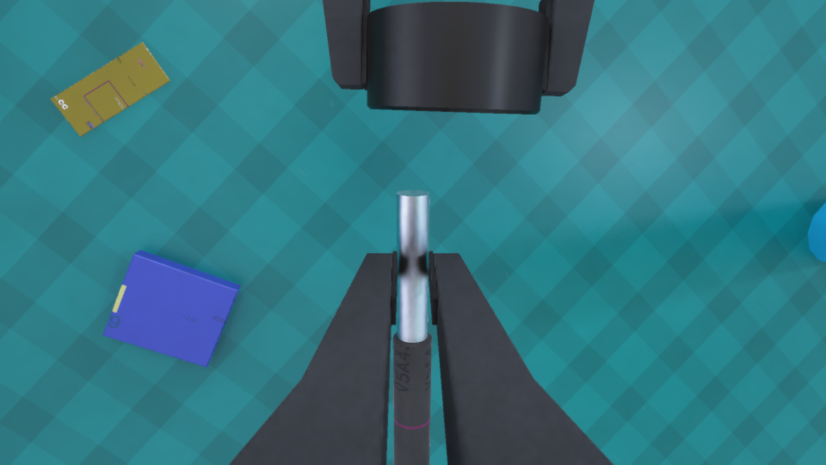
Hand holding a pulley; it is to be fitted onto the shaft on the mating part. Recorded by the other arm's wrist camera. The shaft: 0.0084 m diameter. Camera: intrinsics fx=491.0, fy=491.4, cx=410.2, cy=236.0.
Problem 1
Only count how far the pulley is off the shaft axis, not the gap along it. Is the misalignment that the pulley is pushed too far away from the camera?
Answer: No
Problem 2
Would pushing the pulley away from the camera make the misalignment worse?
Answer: No
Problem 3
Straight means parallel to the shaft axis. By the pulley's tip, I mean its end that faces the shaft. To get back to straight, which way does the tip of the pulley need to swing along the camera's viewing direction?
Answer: Away from the camera
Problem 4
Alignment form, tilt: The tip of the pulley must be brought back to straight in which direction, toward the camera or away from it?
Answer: The tip must be brought back 1.8° away from the camera.
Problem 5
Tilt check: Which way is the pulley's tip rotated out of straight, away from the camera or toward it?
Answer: The tip is rotated 1.8° toward the camera.
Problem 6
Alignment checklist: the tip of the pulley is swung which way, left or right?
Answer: left
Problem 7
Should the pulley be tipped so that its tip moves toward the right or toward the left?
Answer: Its tip should move toward the right.
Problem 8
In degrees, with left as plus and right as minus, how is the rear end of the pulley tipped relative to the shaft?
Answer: -1.5°
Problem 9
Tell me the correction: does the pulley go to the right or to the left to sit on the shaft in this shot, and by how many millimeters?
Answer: To the left, 9.3 millimeters
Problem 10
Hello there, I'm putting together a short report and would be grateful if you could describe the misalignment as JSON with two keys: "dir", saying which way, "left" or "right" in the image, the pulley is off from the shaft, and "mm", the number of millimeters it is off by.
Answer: {"dir": "right", "mm": 9.3}
